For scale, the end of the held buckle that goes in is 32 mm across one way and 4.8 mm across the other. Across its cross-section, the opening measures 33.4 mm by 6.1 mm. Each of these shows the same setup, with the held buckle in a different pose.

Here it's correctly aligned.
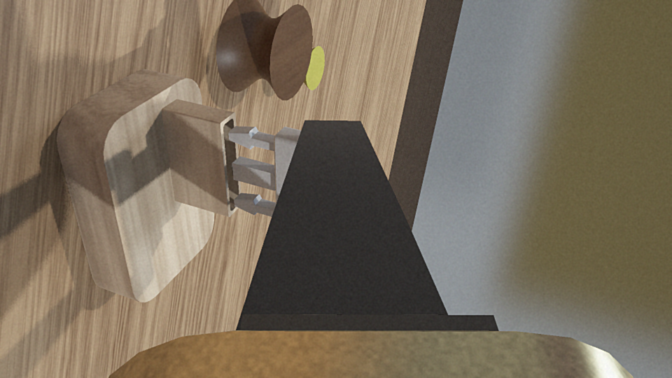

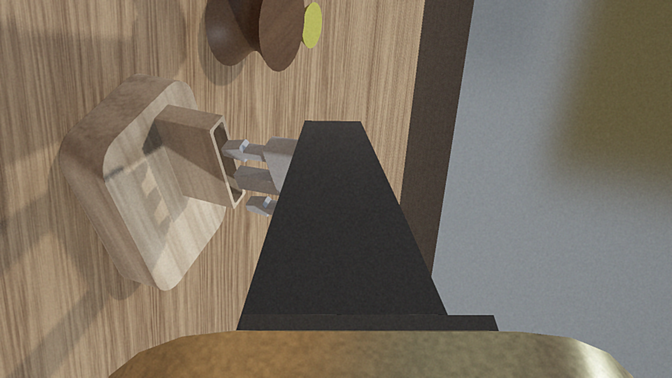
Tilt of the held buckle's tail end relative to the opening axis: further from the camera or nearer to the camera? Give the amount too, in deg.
4.1 deg nearer
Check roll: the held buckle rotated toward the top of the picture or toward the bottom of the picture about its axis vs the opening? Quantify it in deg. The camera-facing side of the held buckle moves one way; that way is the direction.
2.2 deg down
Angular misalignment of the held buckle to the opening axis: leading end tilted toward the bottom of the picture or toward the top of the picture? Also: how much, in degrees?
3.4 deg down
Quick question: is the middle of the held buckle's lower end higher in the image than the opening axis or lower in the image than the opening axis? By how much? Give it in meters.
0.0033 m lower
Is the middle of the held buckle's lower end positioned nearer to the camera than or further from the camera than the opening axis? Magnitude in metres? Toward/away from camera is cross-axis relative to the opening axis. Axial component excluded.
0.0030 m nearer
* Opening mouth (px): (229, 164)
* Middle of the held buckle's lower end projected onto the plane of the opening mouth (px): (222, 172)
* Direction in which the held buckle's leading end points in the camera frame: [-0.90, -0.15, 0.42]
